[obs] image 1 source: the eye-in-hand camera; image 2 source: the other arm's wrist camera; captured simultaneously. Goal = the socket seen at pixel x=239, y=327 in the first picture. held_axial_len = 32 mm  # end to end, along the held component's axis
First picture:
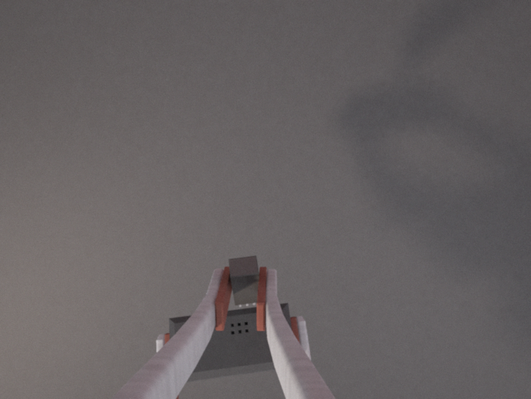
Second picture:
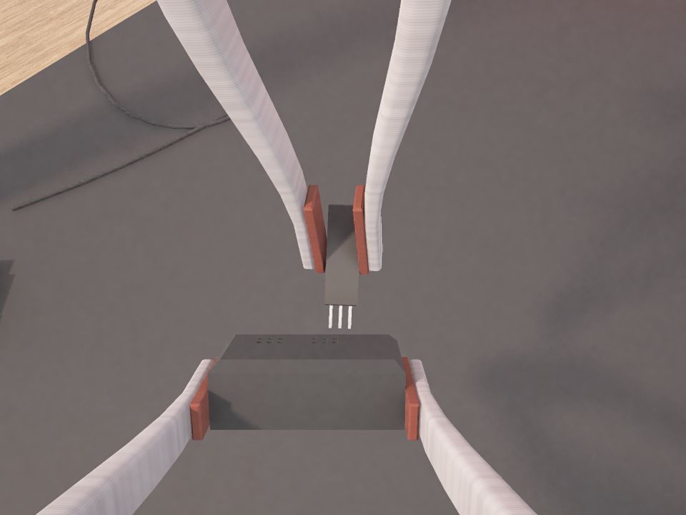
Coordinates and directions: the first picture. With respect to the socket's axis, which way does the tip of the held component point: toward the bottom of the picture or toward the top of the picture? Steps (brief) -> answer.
Tip at (246, 301)
30 mm back along its center line: (243, 269)
If it were straight, that would be at (241, 284)
The difference has a component of 15.5 px toward the top of the picture
At about 3.28 px/mm, that's 15.5 / 3.28 = 4.7 mm
Its back end leans asin(4.7 / 30) = 9° that way, so its tip points toward the bottom of the picture
=> Down
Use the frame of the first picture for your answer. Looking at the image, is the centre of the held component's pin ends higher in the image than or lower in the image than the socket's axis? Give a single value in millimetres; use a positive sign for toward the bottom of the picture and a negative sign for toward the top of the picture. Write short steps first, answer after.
Tip at (246, 301), socket at (239, 327)
Gap along the axis ≈ 0.5 mm
Pushed straight in, it lands at (246, 301)
Its miss has a component of 26.1 px toward the top of the picture
Scale that way ≈ 2.83 px/mm
Offset = 26.1 / 2.83 = 9.2 mm
=> -9.2
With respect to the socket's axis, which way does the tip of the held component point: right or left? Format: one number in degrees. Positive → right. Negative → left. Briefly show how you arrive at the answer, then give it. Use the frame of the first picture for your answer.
Tip at (246, 301)
30 mm back along its center line: (243, 269)
If it were straight, that would be at (241, 284)
The difference has a component of 2.3 px right
At about 3.29 px/mm, that's 2.3 / 3.29 = 0.7 mm
Its back end leans asin(0.7 / 30) = 1° that way, so its tip points left
=> -1
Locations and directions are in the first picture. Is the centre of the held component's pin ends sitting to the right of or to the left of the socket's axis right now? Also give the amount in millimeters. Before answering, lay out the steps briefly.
Tip at (246, 301), socket at (239, 327)
Gap along the axis ≈ 0.5 mm
Pushed straight in, it lands at (246, 301)
Its miss has a component of 6.7 px right
Scale that way ≈ 2.74 px/mm
Offset = 6.7 / 2.74 = 2.4 mm
=> Right, 2.4 mm
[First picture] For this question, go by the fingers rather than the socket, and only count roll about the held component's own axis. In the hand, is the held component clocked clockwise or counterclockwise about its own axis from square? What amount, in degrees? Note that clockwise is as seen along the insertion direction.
Counterclockwise, 9°
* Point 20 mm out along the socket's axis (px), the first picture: (234, 320)
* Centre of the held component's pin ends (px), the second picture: (339, 327)
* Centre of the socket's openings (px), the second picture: (325, 340)
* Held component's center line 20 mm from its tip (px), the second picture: (342, 252)
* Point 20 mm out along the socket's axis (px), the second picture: (324, 261)
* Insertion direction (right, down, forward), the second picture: [0.00, 0.98, 0.18]
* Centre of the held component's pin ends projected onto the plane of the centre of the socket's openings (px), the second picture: (339, 329)
